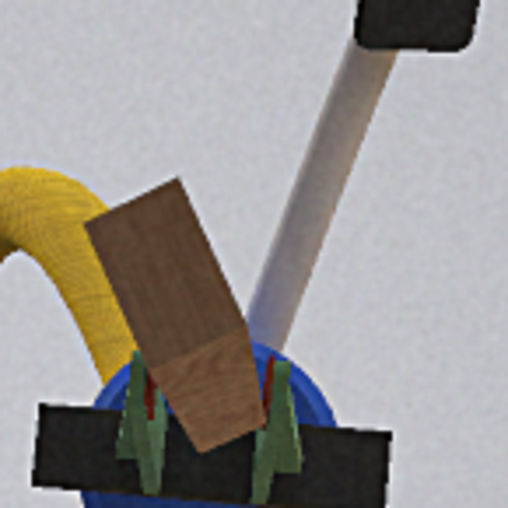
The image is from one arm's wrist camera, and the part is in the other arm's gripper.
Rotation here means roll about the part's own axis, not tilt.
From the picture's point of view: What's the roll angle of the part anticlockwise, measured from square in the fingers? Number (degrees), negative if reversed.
+29
